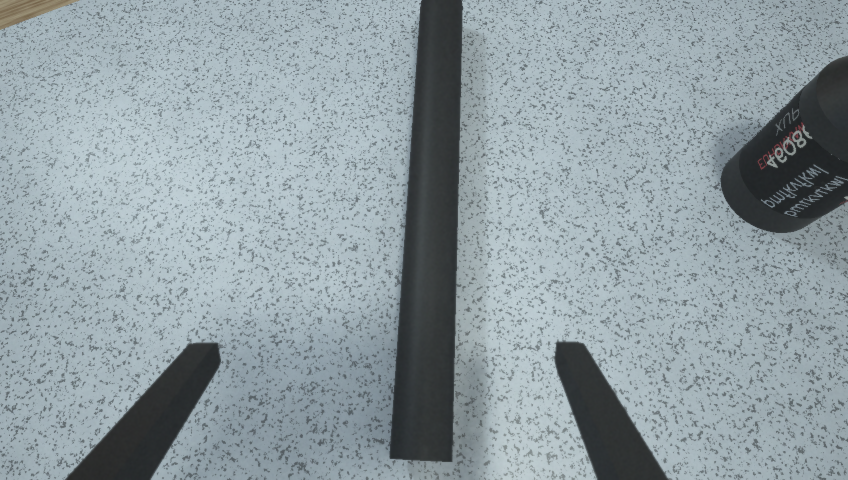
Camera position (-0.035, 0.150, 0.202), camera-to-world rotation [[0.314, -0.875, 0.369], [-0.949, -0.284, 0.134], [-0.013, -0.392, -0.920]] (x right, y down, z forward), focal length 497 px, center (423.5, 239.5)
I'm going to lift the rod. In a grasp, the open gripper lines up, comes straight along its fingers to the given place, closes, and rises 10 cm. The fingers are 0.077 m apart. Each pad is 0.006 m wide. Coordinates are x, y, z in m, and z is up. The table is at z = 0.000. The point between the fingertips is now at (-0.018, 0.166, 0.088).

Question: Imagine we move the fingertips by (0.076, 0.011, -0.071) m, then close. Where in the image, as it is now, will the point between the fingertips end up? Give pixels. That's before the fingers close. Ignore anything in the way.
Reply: (437, 202)

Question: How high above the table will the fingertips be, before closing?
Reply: 0.016 m

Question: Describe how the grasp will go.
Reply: It's held firmly, and lifts cleanly.

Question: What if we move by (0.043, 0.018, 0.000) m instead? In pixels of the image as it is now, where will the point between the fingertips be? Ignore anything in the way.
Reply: (379, 175)

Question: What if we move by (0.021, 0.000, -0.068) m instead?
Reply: (421, 330)

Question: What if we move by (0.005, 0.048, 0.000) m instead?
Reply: (209, 271)
